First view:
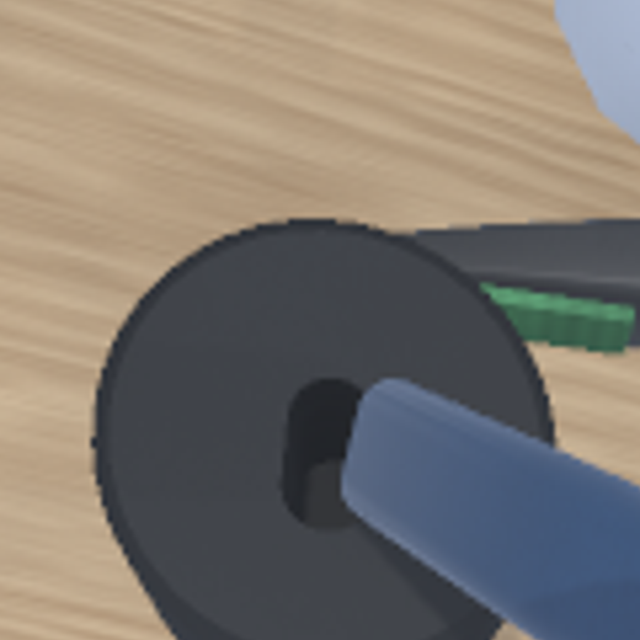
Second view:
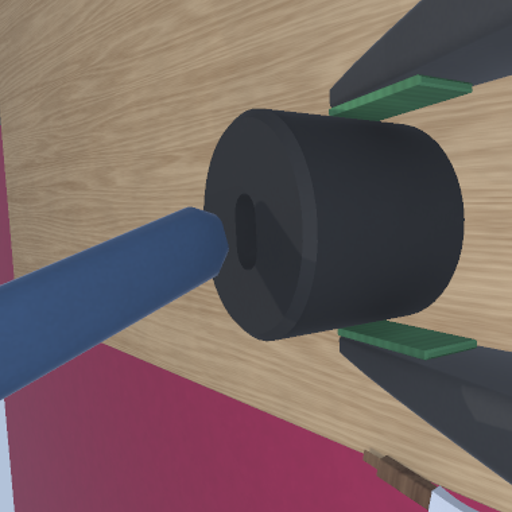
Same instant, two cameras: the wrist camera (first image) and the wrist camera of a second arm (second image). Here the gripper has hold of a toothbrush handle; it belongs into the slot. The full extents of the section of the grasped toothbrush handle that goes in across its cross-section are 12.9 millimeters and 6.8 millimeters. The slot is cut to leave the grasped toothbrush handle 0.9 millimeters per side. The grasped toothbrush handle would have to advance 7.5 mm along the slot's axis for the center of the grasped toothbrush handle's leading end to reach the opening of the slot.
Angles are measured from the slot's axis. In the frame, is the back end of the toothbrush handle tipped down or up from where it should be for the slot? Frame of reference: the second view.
down
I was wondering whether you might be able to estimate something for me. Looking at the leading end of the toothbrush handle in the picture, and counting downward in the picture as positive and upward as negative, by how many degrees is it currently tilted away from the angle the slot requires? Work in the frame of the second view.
-19°
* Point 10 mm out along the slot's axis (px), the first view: (328, 429)
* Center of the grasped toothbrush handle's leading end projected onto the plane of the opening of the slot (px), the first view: (373, 463)
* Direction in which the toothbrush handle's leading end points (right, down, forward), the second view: [0.55, -0.41, 0.73]
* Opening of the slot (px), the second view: (245, 232)
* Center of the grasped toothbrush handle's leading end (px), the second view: (217, 234)
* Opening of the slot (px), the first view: (329, 454)
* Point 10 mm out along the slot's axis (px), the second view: (195, 234)
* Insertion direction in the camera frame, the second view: [0.81, -0.08, 0.59]
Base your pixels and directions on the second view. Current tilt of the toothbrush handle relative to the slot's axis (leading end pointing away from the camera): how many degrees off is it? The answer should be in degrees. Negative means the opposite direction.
17
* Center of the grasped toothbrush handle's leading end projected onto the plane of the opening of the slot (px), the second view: (255, 232)
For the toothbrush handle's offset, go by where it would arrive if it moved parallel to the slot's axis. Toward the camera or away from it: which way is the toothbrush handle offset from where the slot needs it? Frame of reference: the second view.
Toward
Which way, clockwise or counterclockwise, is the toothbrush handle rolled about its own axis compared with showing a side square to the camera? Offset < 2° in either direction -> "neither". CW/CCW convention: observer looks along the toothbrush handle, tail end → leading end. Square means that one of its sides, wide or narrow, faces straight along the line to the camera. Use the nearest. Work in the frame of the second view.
Clockwise
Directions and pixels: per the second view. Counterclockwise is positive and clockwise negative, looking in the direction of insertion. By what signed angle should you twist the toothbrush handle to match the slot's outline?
+6°
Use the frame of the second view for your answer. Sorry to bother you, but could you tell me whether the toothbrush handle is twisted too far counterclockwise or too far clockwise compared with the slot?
Clockwise
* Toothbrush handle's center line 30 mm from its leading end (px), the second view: (56, 314)
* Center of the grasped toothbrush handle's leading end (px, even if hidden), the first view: (374, 444)
